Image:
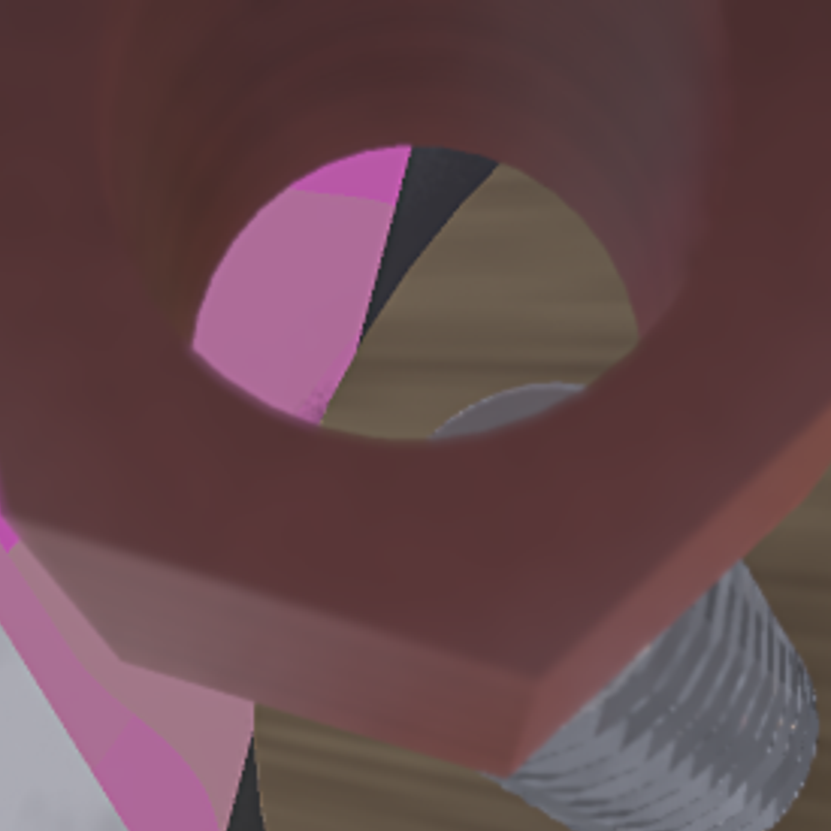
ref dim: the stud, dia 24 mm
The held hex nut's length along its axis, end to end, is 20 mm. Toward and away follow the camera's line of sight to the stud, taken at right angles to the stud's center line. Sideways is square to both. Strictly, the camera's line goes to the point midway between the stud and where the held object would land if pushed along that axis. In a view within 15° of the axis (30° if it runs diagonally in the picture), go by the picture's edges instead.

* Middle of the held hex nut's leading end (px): (415, 380)
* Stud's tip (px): (502, 560)
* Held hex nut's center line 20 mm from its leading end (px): (413, 119)
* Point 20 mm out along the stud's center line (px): (332, 395)
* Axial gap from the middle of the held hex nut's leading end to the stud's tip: 12.7 mm
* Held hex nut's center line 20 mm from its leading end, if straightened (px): (180, 118)
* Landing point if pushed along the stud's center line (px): (512, 487)
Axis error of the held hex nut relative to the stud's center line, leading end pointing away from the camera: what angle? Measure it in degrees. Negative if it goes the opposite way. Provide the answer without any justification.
24
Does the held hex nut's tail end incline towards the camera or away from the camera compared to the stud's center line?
Towards
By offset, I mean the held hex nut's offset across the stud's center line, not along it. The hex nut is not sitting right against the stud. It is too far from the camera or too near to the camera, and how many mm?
Too far from the camera, by 3.1 mm.
